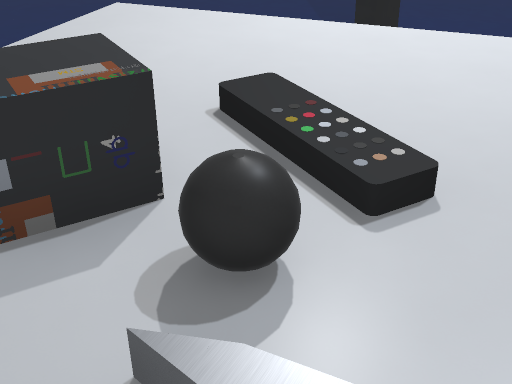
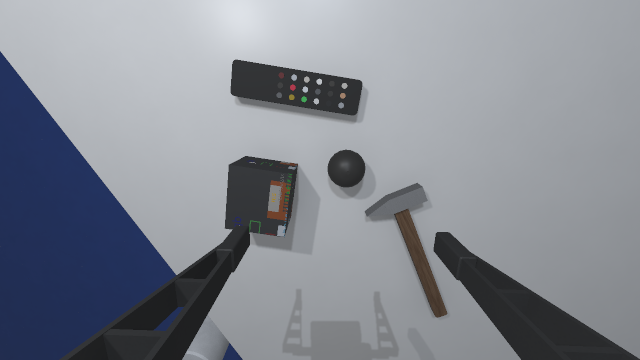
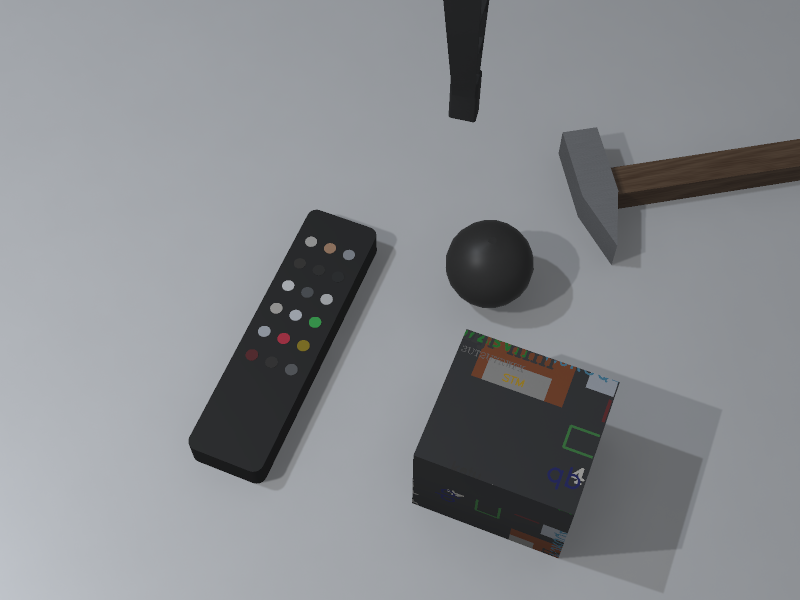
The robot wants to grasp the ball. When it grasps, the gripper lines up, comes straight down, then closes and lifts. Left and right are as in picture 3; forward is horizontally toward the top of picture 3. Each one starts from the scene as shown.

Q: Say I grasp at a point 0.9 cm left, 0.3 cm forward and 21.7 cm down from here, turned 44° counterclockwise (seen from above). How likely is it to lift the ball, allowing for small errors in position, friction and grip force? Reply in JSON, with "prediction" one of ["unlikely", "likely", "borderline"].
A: {"prediction": "unlikely"}

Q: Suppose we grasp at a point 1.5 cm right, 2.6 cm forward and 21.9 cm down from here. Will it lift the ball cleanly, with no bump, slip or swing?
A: Yes

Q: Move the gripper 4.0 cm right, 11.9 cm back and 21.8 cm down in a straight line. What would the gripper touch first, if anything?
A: The box

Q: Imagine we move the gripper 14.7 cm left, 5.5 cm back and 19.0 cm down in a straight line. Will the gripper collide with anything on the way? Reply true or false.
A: false

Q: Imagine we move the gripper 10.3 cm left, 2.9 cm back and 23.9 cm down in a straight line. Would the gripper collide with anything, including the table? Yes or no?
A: Yes
